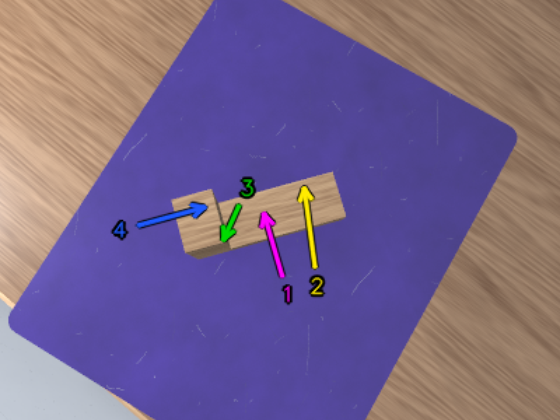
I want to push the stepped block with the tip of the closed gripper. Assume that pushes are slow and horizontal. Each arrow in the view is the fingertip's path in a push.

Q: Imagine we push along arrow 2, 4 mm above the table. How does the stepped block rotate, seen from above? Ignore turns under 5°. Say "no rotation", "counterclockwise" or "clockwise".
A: counterclockwise
